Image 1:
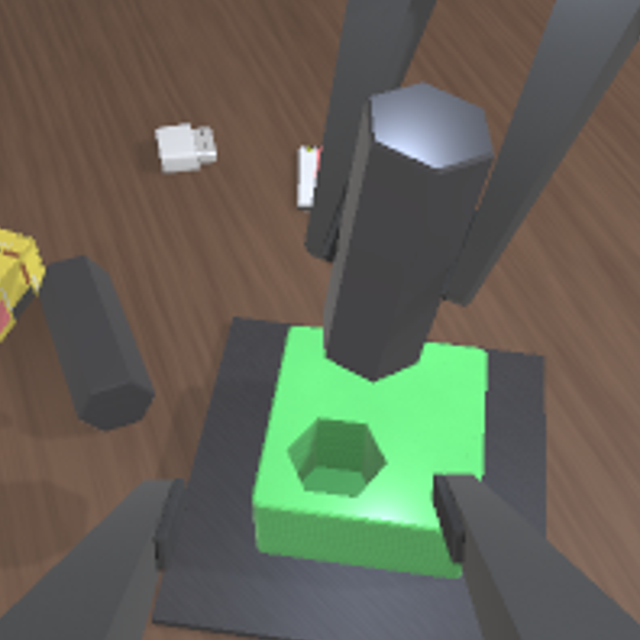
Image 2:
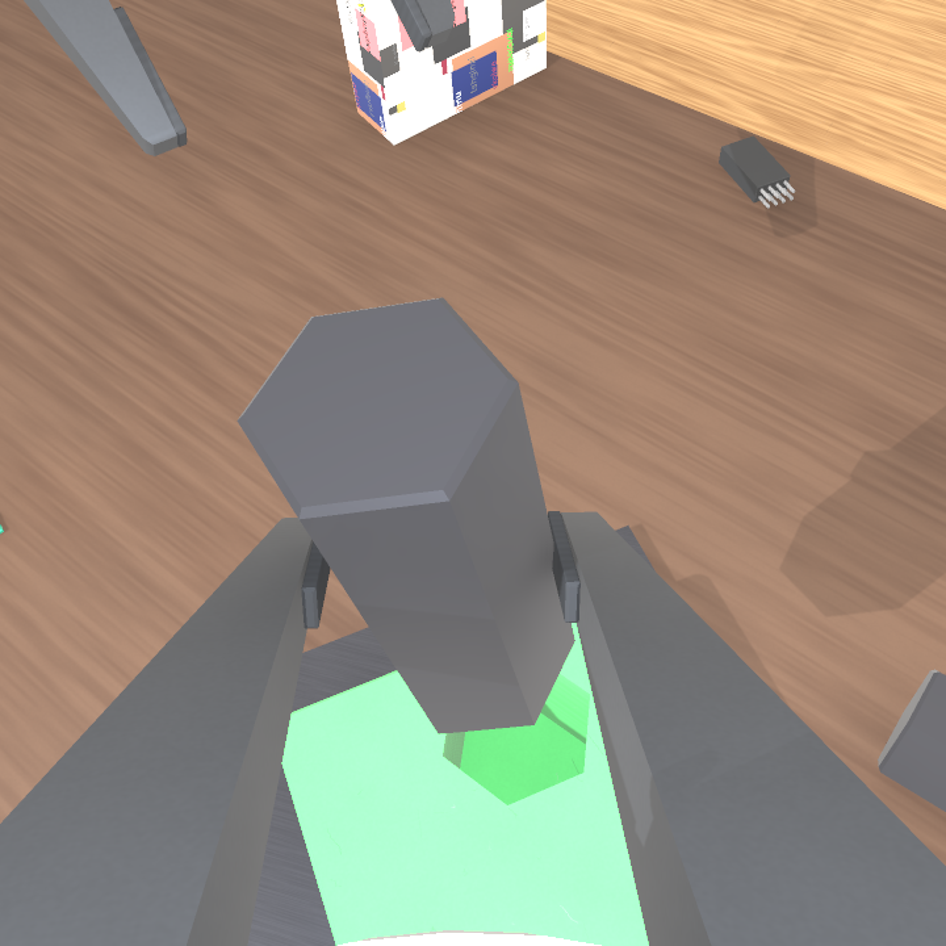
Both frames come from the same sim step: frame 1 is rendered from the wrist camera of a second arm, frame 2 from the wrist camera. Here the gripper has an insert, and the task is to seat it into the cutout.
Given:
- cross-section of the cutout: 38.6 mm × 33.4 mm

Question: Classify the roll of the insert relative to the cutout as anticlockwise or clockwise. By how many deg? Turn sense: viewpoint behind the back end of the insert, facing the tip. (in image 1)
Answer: Clockwise, 20 degrees

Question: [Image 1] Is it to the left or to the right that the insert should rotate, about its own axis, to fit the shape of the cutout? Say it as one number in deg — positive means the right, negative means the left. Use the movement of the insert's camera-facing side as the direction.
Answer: 20

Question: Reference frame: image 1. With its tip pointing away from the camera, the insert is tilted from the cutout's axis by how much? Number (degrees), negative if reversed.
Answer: 0

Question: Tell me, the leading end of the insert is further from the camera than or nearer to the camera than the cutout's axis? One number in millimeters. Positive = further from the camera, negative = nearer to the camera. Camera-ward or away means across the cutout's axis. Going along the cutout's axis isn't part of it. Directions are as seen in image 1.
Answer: 6

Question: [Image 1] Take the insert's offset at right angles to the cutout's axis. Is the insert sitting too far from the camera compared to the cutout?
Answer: Yes

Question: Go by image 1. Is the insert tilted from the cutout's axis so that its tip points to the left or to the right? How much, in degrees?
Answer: Left, 6 degrees

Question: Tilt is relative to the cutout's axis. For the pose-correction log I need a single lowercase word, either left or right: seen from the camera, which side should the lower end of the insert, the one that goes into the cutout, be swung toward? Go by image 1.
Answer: right

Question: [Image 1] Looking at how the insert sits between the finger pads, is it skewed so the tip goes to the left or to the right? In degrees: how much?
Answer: Left, 11 degrees
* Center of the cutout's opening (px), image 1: [336, 456]
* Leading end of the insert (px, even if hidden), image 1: [369, 341]
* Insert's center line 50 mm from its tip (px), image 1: [402, 223]
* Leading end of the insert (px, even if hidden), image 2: [483, 652]
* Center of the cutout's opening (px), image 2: [517, 724]
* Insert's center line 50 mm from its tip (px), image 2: [427, 523]
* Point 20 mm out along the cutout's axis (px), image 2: [514, 692]
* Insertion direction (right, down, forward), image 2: [0.07, 0.56, 0.82]
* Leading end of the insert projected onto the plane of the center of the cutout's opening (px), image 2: [498, 759]
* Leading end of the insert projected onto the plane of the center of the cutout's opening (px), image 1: [357, 445]

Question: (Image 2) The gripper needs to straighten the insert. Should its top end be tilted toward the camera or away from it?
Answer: away

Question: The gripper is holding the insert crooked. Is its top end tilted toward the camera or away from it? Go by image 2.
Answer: toward
